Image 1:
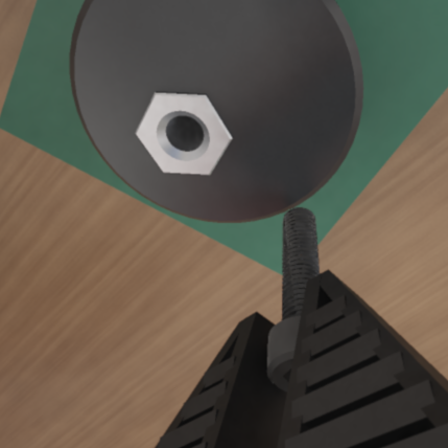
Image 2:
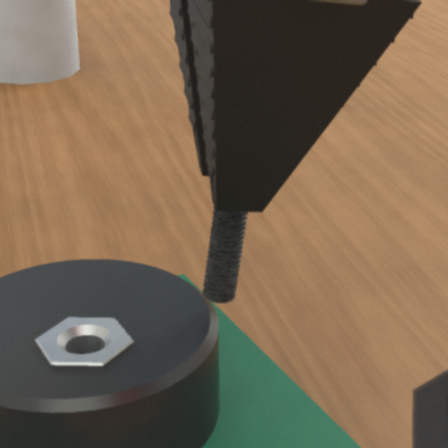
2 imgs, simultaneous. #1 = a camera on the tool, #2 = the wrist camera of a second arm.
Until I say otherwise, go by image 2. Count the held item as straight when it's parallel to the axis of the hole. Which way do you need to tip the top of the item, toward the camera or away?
away
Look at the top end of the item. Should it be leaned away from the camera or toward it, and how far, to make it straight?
Away from the camera, 2 degrees
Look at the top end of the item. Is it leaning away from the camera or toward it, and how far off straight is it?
Toward the camera, 2 degrees
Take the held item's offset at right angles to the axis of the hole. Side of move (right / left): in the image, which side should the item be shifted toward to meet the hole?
Left
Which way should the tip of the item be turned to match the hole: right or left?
Right
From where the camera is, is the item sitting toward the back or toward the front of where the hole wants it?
back
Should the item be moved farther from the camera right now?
No
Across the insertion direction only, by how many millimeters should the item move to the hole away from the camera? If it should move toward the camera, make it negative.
-10.7 mm
